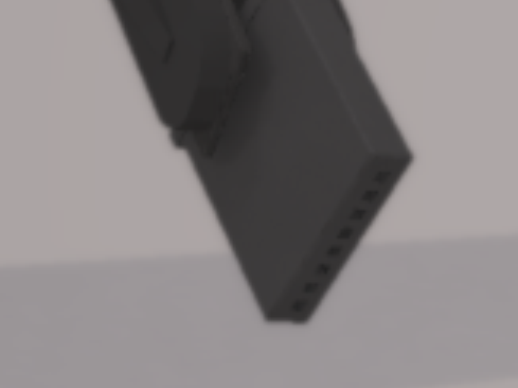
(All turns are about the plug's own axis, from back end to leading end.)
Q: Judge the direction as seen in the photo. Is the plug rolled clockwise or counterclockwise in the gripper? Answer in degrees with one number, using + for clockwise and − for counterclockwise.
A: 8.1

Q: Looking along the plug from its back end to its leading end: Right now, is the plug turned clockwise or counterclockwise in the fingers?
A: counterclockwise
